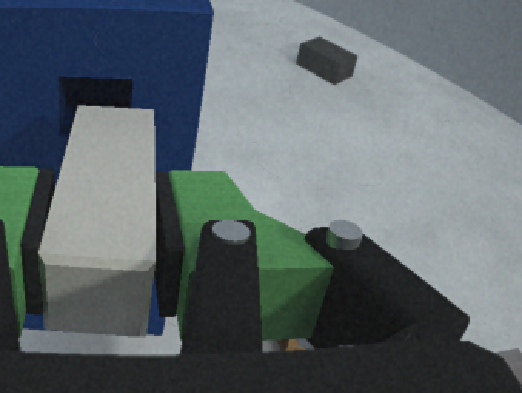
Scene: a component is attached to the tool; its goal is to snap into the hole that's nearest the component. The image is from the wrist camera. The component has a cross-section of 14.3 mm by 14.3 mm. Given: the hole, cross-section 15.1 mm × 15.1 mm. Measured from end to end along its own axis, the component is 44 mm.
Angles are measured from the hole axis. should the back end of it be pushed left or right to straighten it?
right
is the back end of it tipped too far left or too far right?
left
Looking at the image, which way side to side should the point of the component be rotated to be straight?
Left
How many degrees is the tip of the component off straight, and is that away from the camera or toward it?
7°, away from the camera
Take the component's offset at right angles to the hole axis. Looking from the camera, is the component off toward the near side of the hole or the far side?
Far side
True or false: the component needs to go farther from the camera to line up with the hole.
False
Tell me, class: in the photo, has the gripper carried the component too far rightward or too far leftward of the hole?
It has carried it too far rightward.
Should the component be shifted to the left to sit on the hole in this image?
Yes
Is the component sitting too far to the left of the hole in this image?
No
